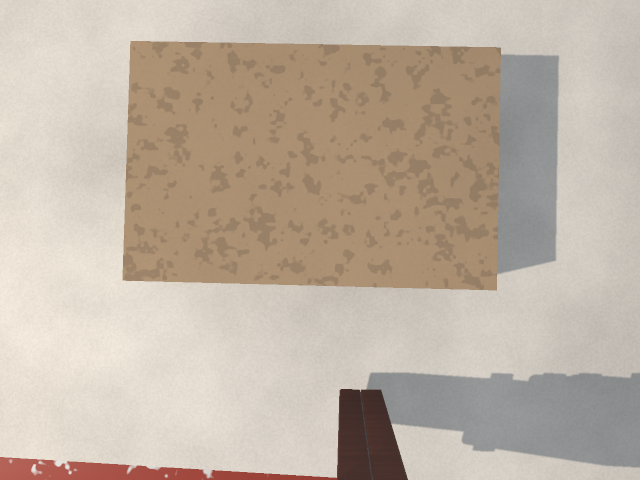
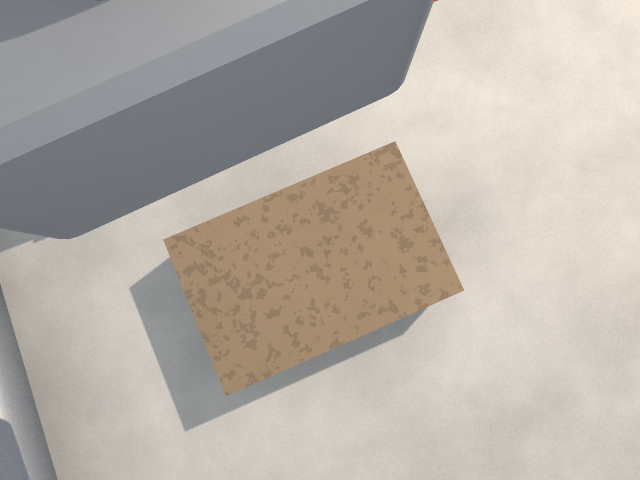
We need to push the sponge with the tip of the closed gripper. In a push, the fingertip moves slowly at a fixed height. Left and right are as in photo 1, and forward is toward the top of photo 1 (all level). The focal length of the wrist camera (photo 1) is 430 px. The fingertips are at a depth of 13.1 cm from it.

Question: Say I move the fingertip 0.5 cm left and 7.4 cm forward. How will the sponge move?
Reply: It slides, and turns counterclockwise by about 15° (seen from above).

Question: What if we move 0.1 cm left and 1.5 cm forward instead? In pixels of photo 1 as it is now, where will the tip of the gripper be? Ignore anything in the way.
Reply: (356, 362)

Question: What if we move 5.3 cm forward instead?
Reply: (359, 237)
